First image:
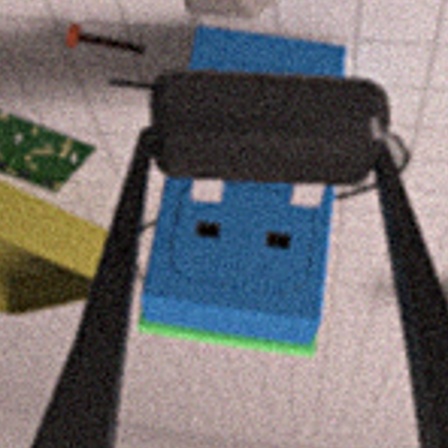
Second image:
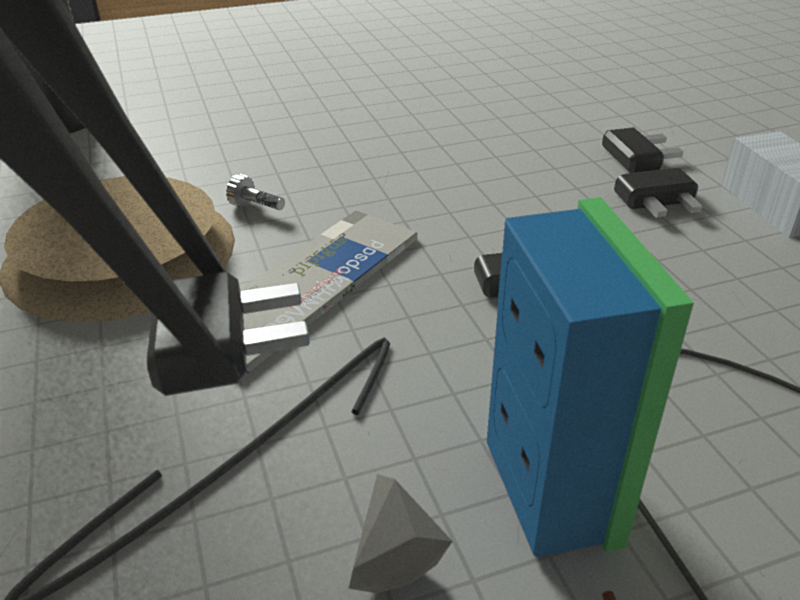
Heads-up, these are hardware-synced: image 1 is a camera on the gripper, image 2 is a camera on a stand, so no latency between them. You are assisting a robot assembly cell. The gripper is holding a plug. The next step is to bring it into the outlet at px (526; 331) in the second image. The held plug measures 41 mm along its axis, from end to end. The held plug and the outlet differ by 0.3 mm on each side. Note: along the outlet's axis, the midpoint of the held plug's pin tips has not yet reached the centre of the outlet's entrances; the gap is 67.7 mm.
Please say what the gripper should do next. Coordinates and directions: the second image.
Twist the plug 6 degrees clockwise, as seen from its back end. Move the plug 15.1 mm toward the bottom of the picture and 10.4 mm further from the camera. Then slide it straight in.

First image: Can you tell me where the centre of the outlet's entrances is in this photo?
(242, 235)

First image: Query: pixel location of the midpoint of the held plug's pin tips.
(255, 196)

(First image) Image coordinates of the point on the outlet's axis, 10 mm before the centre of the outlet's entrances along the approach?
(244, 222)

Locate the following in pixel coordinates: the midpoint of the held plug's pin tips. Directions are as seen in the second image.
(304, 312)

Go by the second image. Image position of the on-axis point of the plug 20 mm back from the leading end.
(233, 323)

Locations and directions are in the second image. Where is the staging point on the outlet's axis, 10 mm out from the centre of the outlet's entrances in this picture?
(495, 336)

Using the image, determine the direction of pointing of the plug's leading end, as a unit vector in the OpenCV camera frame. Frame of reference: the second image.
[0.98, -0.16, 0.15]

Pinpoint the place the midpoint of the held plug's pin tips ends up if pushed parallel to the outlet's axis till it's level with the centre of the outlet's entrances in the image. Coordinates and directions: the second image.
(530, 280)

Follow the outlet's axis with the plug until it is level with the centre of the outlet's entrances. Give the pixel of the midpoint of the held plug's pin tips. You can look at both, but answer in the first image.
(239, 290)
